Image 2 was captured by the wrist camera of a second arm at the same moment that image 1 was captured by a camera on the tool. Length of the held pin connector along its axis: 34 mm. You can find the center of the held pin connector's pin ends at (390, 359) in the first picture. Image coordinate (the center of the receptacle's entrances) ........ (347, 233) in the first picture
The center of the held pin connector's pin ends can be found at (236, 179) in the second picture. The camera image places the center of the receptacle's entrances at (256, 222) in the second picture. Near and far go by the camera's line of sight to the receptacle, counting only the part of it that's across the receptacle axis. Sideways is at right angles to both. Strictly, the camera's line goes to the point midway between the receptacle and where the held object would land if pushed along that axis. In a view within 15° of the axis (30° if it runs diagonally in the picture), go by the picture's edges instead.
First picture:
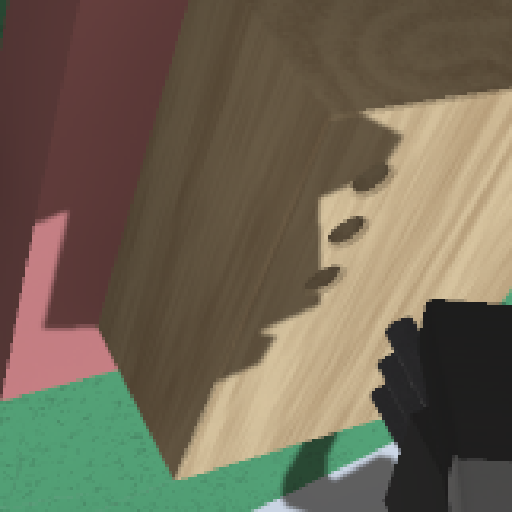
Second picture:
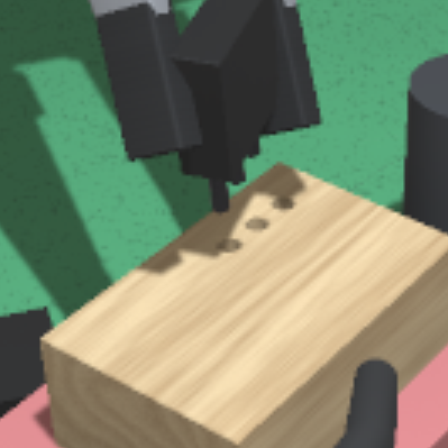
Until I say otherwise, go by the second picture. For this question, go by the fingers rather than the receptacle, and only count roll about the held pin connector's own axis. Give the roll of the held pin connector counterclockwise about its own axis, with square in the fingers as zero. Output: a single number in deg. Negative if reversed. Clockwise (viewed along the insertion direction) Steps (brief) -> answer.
Across its tip, its midline runs from (229, 177) to (244, 180)
Square in the fingers, that would run from (230, 176) to (243, 182)
So it's rolled about 19° counterclockwise
Answer: 19
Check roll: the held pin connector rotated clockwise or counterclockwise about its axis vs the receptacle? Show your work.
Across its tip, its midline runs from (229, 177) to (244, 180)
Matched to the receptacle, that would run from (230, 176) to (243, 182)
So it's rolled about 19° counterclockwise
Answer: Counterclockwise
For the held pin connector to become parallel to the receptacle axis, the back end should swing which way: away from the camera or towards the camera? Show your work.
If it were straight, the held pin connector would be seen about 55° from end-on
It's seen about 51° from end-on
Its back end leans 55 - 51 = 4° towards the camera, so its tip points away from the camera
Answer: Away
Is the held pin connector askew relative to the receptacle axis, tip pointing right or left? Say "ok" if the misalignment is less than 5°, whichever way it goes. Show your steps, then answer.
Tip at (236, 179)
30 mm back along its center line: (222, 37)
If it were straight, that would be at (231, 31)
The difference has a component of 8.9 px left
At about 6.12 px/mm, that's 8.9 / 6.12 = 1.5 mm
Its back end leans asin(1.5 / 30) = 3° that way, so its tip points right
Answer: ok
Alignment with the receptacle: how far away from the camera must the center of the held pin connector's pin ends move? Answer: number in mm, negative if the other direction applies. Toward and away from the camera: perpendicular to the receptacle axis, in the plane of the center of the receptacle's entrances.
3.9
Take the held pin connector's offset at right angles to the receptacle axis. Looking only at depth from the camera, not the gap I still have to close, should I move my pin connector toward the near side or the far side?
Toward the far side.
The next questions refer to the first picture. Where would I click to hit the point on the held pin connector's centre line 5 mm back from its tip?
(412, 401)
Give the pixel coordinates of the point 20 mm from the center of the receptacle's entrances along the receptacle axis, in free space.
(445, 389)
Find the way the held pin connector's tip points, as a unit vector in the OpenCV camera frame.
[-0.40, -0.85, 0.34]
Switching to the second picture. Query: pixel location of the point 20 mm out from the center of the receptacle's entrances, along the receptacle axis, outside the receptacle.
(254, 132)
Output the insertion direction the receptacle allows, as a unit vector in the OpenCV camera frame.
[-0.06, 0.77, 0.63]
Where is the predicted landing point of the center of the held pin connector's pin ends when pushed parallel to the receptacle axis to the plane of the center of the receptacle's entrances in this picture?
(238, 235)
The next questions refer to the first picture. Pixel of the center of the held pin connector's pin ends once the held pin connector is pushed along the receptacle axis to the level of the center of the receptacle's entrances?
(332, 264)
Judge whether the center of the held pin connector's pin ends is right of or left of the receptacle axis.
Left
